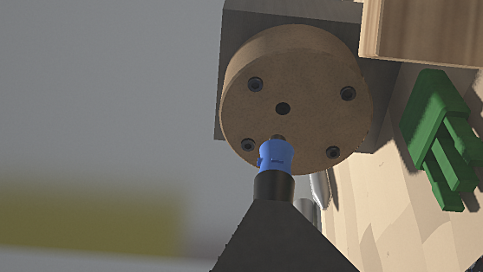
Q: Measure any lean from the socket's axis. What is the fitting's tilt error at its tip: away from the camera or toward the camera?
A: The tip is off by 7.0° toward the camera.

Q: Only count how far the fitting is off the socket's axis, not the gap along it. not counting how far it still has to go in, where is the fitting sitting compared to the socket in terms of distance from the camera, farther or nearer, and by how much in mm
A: nearer, 3 mm

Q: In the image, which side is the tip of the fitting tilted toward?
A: Right

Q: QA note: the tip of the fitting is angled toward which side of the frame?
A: Right

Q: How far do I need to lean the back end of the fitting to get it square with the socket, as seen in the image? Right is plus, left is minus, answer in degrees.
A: 5.2°

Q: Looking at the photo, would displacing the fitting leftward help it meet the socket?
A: No

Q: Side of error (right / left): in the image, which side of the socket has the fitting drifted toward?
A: Left

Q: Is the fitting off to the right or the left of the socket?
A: It's off to the left.
